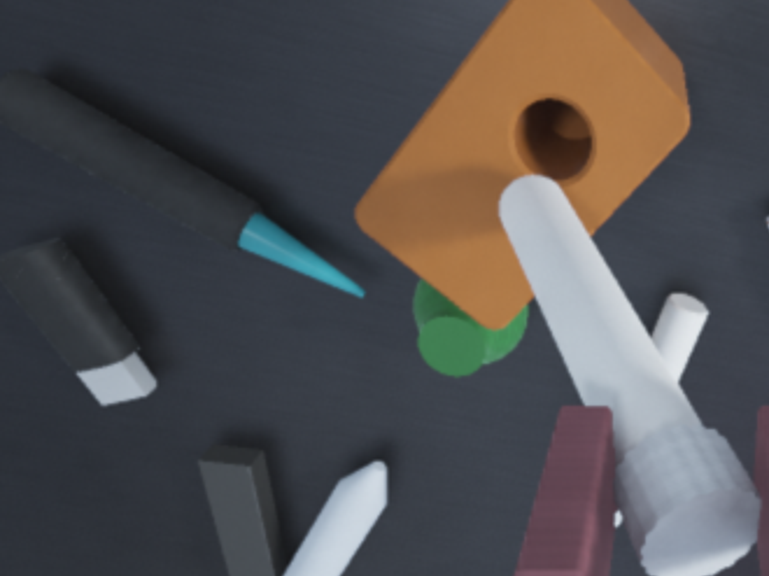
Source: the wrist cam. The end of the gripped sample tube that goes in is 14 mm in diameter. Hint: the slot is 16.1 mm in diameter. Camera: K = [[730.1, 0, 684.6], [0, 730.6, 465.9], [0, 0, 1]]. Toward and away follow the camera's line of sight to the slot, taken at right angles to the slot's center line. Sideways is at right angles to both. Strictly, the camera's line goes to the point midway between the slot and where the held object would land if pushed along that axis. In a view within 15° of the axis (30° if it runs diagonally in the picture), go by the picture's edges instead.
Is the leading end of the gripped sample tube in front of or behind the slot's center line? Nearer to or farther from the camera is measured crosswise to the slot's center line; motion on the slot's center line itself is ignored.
behind
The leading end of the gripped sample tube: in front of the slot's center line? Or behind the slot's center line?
behind
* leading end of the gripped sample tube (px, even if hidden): (531, 206)
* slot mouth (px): (552, 142)
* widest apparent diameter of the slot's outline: 85 px
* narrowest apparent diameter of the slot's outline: 75 px
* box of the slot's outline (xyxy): [513, 99, 591, 182]
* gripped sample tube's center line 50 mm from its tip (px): (601, 340)
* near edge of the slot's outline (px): (571, 106)
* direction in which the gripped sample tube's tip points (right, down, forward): [-0.37, -0.67, 0.64]
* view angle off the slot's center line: 14.2 deg
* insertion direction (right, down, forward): [-0.02, -0.58, 0.81]
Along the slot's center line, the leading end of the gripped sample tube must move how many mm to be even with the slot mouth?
Hard to tell when looking along the axis: about 0 to 10 mm. A look from the side would help.
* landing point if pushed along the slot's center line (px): (535, 198)
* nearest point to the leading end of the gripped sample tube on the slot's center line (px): (548, 148)
